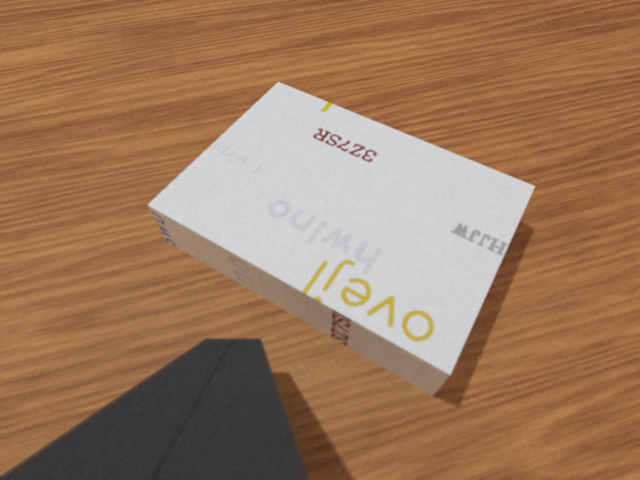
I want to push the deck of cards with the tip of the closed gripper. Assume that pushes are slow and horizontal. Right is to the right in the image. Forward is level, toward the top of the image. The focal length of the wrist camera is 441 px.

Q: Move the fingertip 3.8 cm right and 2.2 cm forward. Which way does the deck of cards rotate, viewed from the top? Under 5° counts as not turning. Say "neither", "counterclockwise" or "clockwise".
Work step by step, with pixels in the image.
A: The push goes from (236, 367) to (401, 279).
In the image, it goes mostly right.
The center of mass is at (343, 214).
The push's line passes below the center of mass.
Pushing right, below the center of mass, turns it counterclockwise.
Answer: counterclockwise
